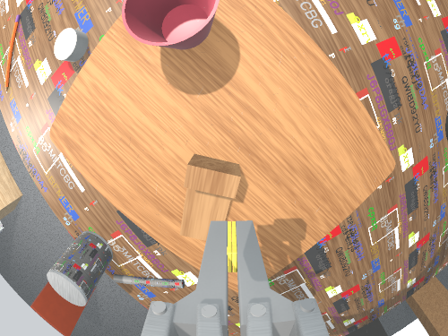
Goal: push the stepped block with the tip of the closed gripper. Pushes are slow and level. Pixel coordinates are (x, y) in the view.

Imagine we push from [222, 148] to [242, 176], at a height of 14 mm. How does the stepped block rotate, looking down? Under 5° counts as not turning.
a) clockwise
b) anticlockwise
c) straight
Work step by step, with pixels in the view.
In the view, it goes mostly down.
The center of mass is at [209, 192].
The push's line passes right of the center of mass.
Pushing down, right of the center of mass, turns it clockwise.
Answer: a
